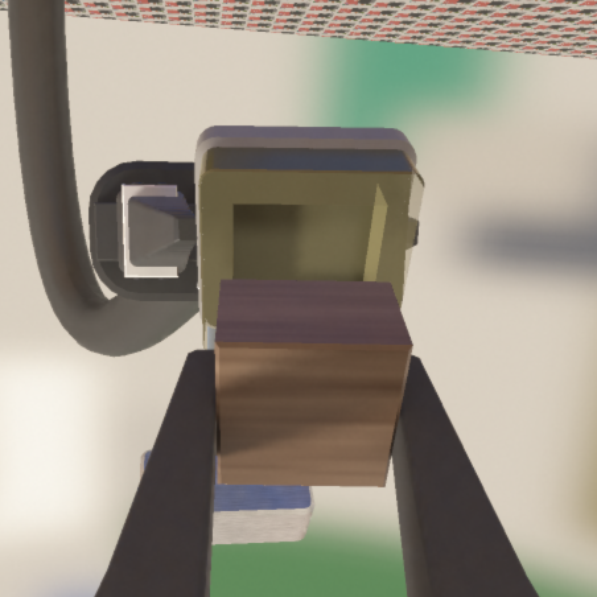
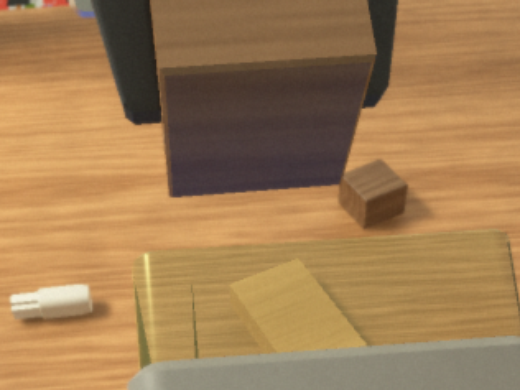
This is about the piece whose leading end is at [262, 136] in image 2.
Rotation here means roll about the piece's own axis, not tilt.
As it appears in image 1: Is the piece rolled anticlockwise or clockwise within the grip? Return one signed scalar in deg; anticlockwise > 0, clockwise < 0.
0

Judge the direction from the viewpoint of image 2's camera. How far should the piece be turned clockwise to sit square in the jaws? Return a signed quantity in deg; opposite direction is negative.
0
